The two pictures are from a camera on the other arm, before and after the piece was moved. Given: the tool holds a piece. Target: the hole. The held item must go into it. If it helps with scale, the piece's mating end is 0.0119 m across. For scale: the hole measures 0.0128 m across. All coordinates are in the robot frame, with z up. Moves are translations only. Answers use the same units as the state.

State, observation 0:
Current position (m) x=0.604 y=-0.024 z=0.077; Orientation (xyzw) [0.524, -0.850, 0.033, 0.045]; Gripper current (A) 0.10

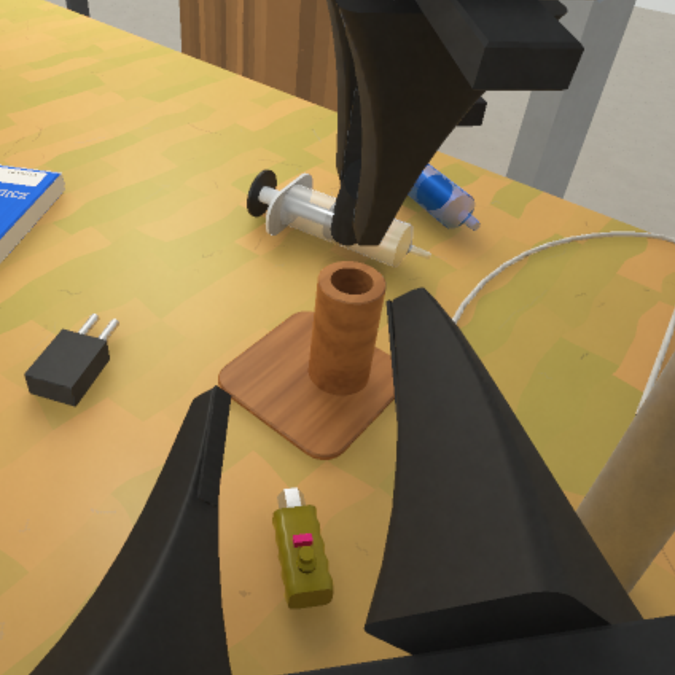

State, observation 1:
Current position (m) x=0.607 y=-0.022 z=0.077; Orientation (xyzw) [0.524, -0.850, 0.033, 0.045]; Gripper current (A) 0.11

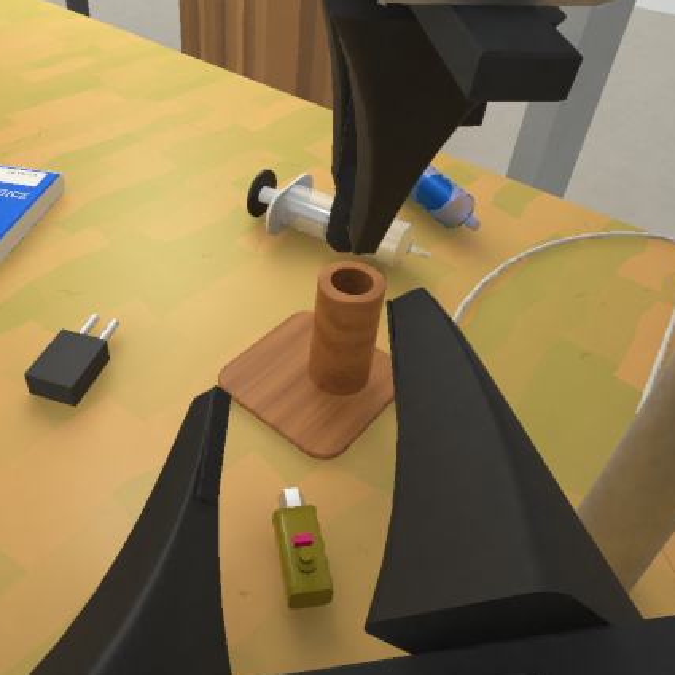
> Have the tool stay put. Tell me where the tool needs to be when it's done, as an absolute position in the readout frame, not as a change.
x=0.607 y=-0.022 z=0.077
